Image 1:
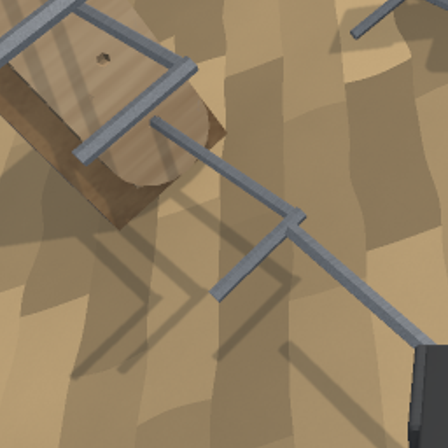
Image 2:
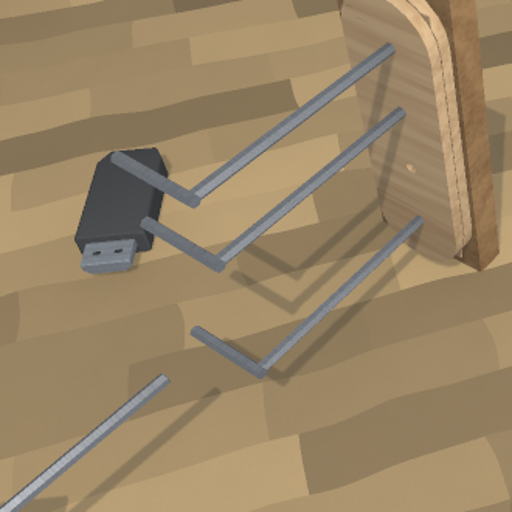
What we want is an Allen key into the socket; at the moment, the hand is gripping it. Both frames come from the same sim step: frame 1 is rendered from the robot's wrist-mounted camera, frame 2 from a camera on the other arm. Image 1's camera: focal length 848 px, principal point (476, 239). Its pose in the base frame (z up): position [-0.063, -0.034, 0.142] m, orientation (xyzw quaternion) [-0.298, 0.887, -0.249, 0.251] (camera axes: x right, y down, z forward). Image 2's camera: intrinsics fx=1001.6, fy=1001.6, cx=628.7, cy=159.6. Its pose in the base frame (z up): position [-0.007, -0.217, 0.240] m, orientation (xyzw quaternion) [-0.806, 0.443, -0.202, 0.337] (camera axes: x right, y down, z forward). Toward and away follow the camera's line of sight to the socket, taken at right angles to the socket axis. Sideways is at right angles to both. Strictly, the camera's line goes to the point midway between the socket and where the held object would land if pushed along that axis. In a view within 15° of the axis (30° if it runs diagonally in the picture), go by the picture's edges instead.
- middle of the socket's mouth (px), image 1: (103, 59)
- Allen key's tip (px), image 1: (291, 230)
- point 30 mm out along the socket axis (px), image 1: (164, 98)
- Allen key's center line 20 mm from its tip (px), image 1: (355, 285)
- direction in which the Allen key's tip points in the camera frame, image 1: [-0.66, -0.48, 0.58]
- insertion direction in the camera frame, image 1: [-0.70, -0.40, 0.59]
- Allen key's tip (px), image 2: (166, 377)
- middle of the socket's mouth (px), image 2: (411, 168)
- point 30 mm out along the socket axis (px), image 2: (335, 235)
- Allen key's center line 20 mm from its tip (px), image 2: (91, 440)
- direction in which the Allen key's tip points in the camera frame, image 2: [0.58, -0.58, 0.56]
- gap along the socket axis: 8.1 cm
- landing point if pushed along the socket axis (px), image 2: (396, 175)
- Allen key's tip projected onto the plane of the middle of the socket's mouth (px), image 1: (99, 95)
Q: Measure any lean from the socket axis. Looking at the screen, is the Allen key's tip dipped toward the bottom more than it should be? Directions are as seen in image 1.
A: No
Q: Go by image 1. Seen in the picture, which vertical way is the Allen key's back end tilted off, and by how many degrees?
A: Down, 4°
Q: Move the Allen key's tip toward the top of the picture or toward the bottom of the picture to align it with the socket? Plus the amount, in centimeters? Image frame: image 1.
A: up, 0.8 cm
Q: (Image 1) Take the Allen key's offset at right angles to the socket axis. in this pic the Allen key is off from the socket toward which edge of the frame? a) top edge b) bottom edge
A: b
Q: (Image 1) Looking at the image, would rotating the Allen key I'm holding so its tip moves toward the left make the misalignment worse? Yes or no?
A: No
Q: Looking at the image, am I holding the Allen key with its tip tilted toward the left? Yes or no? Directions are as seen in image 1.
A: No
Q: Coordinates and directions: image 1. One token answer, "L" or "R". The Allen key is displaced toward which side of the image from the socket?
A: L
